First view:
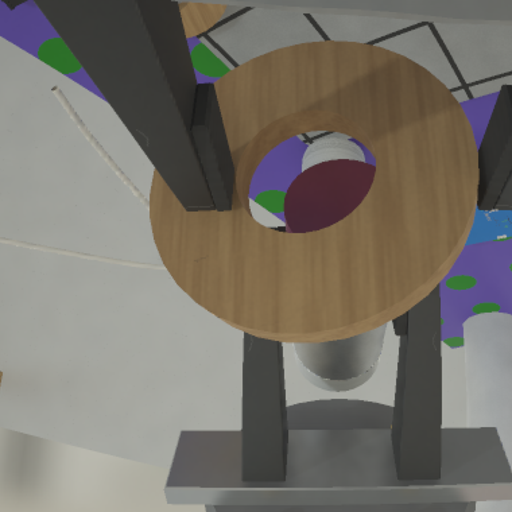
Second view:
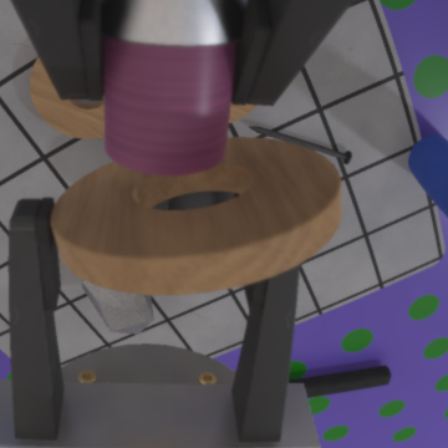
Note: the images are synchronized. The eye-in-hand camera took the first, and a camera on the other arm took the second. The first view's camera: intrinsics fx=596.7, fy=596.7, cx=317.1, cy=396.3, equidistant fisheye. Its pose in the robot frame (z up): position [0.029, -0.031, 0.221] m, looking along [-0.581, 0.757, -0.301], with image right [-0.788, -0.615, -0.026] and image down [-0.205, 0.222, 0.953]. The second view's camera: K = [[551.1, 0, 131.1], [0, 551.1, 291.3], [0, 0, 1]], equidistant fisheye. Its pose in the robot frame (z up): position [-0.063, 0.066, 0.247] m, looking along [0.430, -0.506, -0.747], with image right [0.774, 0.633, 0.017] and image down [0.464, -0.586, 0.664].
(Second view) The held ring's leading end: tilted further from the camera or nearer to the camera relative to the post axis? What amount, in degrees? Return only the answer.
further, 8°
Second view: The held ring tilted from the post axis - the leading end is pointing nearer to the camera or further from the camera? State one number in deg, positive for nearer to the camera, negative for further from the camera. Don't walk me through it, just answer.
-8
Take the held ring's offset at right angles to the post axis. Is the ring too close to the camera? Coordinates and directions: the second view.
Yes.
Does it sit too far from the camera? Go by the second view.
No.
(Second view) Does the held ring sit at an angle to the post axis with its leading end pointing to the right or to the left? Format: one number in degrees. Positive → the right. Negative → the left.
-13
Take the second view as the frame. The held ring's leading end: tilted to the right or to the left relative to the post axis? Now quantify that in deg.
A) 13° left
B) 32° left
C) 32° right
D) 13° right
A
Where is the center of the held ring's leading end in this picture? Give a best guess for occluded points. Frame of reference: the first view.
(313, 186)
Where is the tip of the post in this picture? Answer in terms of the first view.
(344, 205)
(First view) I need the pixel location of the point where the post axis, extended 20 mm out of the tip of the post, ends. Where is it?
(347, 130)
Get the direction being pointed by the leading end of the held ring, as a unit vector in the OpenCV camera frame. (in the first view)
[0.22, 0.14, 0.97]
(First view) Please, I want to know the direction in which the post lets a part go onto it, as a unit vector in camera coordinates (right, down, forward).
[0.01, 0.30, 0.96]
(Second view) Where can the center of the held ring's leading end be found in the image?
(192, 183)
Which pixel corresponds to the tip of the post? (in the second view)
(165, 146)
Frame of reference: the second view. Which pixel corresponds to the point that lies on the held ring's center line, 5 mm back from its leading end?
(196, 207)
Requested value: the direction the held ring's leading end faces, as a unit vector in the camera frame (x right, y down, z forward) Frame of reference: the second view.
[-0.20, -0.83, -0.52]
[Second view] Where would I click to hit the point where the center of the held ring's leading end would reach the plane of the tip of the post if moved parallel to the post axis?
(195, 150)
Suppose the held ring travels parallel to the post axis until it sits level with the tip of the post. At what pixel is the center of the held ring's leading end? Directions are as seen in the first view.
(314, 210)
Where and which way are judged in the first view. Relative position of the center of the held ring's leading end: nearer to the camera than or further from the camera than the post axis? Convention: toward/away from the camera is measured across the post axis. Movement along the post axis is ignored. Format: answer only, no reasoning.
nearer
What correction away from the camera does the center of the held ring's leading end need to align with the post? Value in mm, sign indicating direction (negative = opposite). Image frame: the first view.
+1.3
